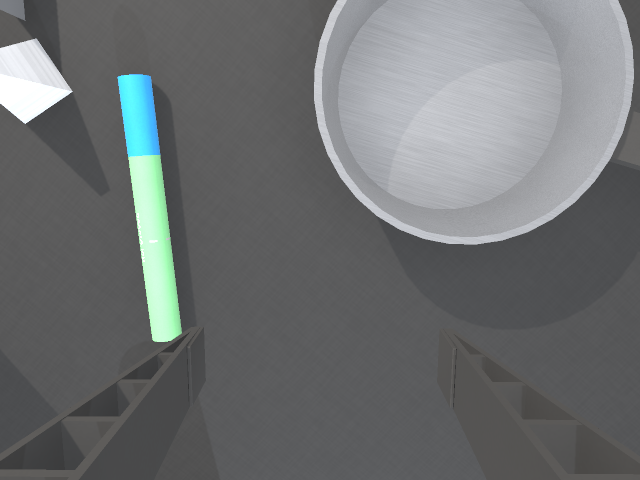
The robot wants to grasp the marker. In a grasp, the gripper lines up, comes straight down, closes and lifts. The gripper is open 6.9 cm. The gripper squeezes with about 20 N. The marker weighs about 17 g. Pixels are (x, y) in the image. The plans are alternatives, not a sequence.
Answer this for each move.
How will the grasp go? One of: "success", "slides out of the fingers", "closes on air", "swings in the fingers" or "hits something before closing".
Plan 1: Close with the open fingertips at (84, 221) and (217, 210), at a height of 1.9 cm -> closes on air
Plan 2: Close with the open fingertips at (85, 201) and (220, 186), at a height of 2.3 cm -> closes on air
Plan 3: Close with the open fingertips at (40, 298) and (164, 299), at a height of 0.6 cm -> hits something before closing
